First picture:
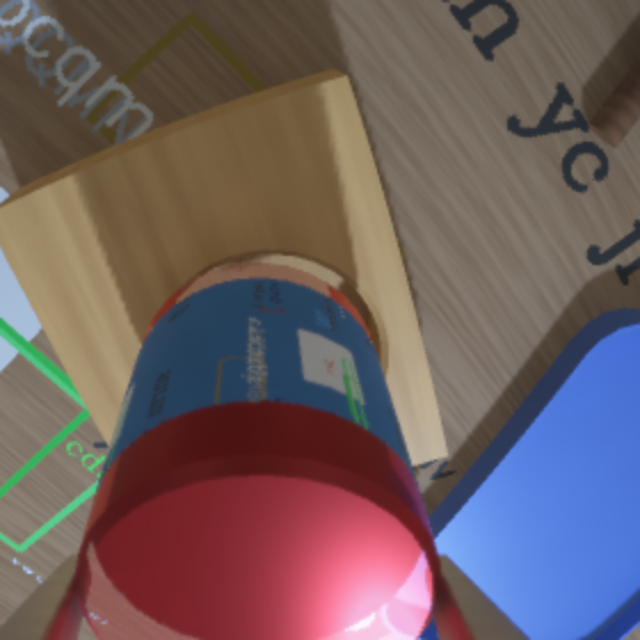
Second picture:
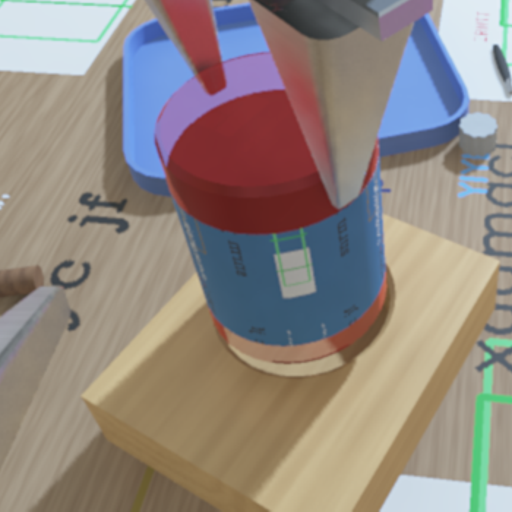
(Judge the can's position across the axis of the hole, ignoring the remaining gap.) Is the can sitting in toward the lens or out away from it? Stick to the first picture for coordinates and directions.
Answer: in
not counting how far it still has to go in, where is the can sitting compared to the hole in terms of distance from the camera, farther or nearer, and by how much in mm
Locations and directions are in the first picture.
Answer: nearer, 4 mm
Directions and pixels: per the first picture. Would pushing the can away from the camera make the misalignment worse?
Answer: No
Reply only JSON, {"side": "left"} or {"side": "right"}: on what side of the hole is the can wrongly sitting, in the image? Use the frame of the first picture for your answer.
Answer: {"side": "left"}
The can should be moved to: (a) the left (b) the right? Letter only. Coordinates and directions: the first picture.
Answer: b
